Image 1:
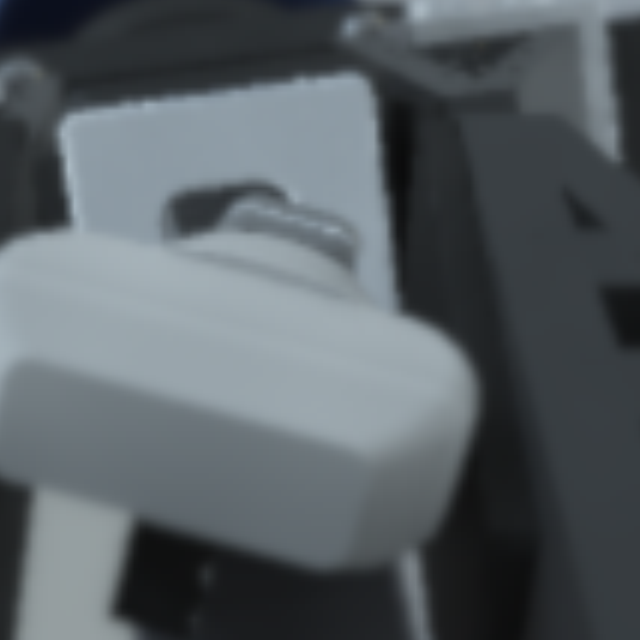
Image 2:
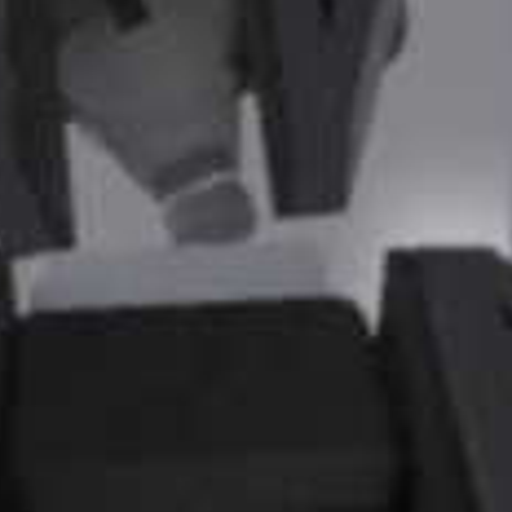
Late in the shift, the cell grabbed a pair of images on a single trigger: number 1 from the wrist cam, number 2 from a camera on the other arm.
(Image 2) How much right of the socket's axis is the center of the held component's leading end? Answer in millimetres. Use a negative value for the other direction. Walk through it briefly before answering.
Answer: Tip at (215, 235), socket at (178, 336)
Gap along the axis ≈ 12.4 mm
Pushed straight in, it lands at (233, 331)
Its miss has a component of 55.5 px right
Scale that way ≈ 14.73 px/mm
Offset = 55.5 / 14.73 = 3.8 mm
So: 3.8
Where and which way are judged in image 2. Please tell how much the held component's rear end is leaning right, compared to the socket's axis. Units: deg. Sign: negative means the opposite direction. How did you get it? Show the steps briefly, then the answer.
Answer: Tip at (215, 235)
30 mm back along its center line: (146, 46)
If it were straight, that would be at (183, 68)
The difference has a component of 33.4 px left
At about 10.64 px/mm, that's 33.4 / 10.64 = 3.1 mm
Its rear end leans asin(3.1 / 30) = 6° that way, so its tip points right
So: -6
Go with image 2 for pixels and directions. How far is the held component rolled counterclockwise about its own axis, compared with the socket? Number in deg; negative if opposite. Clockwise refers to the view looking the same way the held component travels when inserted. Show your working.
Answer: Across its tip, its midline runs from (173, 254) to (258, 216)
Matched to the socket, that would run from (169, 240) to (260, 230)
So it's rolled about 22° clockwise
So: -22
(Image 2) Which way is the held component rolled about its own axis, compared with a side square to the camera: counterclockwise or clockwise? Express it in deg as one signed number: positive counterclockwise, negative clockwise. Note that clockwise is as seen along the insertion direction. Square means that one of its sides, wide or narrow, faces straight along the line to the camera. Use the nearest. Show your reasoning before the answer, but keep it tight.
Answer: Across its tip, its midline runs from (173, 254) to (258, 216)
Square to the camera, that would run from (171, 251) to (259, 219)
So it's rolled about 5° clockwise
So: -5
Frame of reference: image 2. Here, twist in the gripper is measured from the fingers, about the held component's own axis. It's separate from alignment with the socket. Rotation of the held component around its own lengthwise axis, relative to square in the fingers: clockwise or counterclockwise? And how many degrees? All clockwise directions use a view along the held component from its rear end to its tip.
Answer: clockwise, 14°
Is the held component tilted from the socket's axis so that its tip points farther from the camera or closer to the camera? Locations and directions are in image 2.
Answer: farther
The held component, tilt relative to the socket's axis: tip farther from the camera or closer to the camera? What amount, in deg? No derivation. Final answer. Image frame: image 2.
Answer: farther, 5°
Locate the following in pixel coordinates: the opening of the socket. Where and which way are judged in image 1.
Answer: (230, 219)
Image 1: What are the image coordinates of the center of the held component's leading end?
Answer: (294, 235)
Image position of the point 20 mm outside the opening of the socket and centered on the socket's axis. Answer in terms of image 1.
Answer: (214, 259)
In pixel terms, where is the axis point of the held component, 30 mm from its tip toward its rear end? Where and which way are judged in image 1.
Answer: (203, 409)
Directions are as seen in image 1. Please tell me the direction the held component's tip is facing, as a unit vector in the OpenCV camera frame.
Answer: [0.13, -0.26, 0.96]
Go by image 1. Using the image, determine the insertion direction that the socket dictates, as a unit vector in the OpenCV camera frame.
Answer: [0.03, -0.17, 0.98]
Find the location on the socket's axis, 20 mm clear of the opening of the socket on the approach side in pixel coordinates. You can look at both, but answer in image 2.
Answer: (159, 189)
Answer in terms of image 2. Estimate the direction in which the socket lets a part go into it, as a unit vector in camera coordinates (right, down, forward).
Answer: [0.09, 0.65, -0.75]
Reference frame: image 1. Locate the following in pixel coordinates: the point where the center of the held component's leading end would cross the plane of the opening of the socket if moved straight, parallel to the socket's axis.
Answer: (293, 213)
